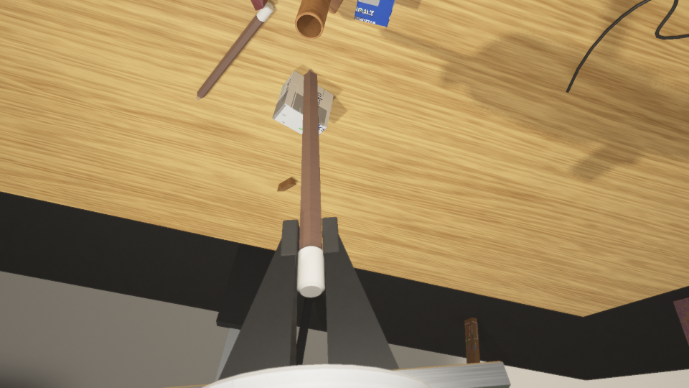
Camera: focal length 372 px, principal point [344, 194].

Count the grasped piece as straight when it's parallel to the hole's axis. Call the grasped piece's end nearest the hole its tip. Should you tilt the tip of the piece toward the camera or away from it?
toward
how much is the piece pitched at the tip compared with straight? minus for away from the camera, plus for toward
-15.7°
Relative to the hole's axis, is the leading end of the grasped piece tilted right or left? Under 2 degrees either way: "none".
left
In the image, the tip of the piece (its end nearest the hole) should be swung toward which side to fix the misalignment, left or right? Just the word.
right
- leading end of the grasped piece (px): [310, 69]
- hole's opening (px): [309, 26]
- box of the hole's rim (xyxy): [296, 14, 321, 37]
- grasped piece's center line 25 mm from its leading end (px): [310, 89]
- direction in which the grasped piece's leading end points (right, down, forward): [-0.07, -0.69, 0.72]
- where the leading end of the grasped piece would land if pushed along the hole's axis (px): [321, 27]
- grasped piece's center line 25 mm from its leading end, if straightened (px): [303, 98]
